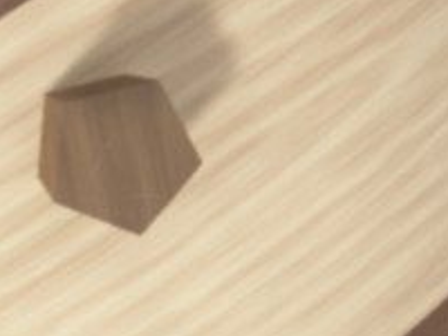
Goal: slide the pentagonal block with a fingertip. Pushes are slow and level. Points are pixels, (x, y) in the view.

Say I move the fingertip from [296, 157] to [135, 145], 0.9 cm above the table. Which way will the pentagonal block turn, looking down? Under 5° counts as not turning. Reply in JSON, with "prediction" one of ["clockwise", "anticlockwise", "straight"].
{"prediction": "straight"}
